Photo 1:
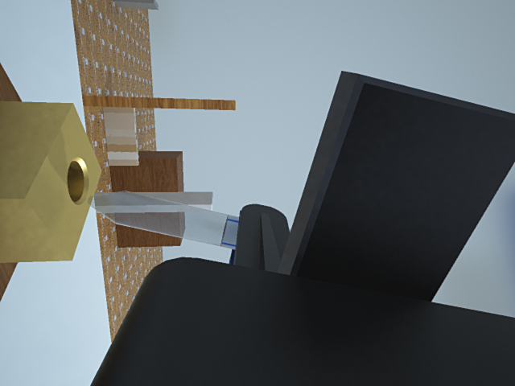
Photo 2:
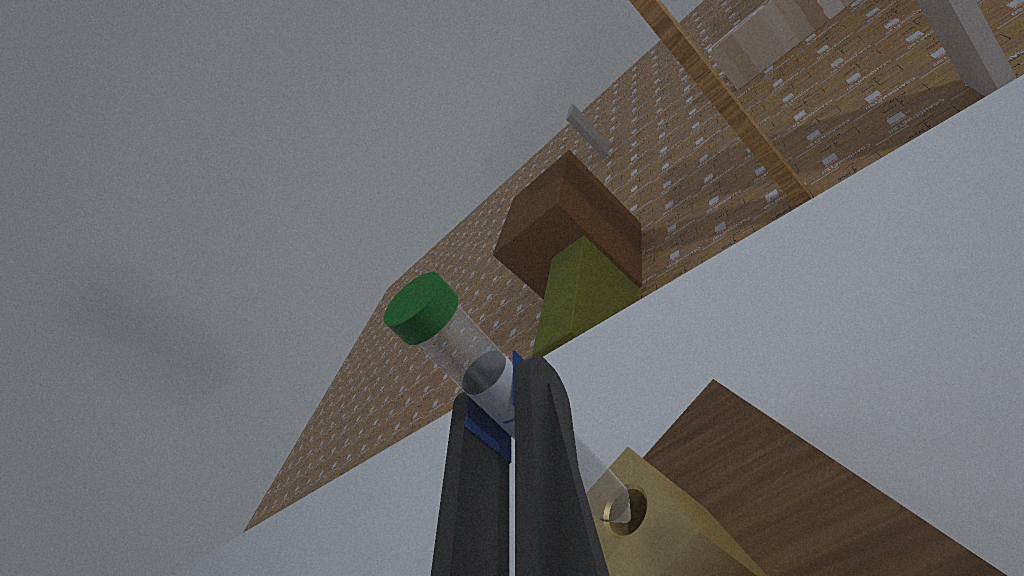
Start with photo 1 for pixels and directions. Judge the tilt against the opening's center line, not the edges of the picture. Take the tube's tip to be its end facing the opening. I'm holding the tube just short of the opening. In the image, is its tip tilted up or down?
Up

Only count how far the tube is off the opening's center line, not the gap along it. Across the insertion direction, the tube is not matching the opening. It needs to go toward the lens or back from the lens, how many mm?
Back from the lens, 5.4 mm.

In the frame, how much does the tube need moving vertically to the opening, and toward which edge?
7.3 mm, toward the top edge
